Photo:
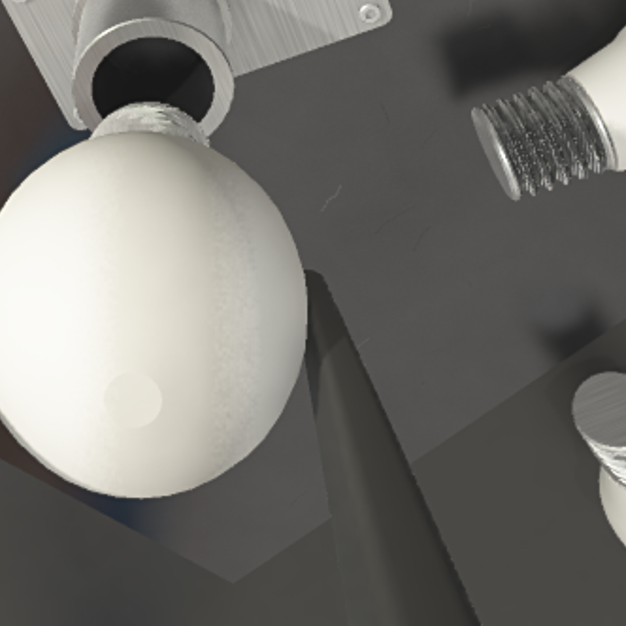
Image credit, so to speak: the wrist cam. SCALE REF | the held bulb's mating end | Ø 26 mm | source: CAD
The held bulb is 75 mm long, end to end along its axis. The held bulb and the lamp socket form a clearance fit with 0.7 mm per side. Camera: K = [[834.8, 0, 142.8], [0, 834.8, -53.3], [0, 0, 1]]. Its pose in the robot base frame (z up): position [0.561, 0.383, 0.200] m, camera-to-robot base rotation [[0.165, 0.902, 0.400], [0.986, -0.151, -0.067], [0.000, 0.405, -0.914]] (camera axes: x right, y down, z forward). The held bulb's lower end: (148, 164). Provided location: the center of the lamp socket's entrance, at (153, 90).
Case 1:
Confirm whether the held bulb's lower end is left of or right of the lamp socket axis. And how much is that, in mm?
left, 1.1 mm
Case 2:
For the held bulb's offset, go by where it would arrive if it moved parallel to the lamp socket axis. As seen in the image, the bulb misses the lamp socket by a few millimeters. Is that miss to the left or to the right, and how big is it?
To the left, 1.1 mm
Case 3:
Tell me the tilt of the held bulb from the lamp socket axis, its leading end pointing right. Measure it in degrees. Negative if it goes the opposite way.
+1
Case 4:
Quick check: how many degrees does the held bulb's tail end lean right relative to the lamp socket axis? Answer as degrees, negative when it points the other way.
-1
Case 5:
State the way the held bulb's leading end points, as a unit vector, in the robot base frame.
[0.34, -0.03, -0.94]
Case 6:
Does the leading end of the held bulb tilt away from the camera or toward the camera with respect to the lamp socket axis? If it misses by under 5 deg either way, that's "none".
away
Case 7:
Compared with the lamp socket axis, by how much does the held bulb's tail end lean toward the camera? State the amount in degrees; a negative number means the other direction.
+20
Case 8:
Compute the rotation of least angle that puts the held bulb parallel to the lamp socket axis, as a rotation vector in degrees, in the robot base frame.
[2, 20, 0]
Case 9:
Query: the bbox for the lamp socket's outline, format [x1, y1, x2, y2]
[91, 36, 214, 140]
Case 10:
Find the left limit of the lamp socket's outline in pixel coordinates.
(91, 91)
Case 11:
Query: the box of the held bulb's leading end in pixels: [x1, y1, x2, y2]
[88, 104, 209, 223]
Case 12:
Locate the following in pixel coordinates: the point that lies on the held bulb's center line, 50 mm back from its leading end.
(140, 286)
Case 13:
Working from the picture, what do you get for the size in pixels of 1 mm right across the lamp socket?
4.5
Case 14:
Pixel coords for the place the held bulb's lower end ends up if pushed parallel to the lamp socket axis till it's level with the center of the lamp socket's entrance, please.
(148, 90)
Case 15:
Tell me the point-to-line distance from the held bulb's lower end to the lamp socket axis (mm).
1.1 mm
